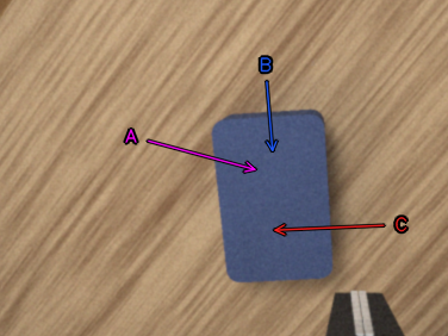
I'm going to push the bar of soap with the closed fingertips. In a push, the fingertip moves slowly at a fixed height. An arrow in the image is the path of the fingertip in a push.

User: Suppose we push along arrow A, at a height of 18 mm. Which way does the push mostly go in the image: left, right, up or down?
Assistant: right

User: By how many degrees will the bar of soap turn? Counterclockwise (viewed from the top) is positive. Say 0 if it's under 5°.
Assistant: -15
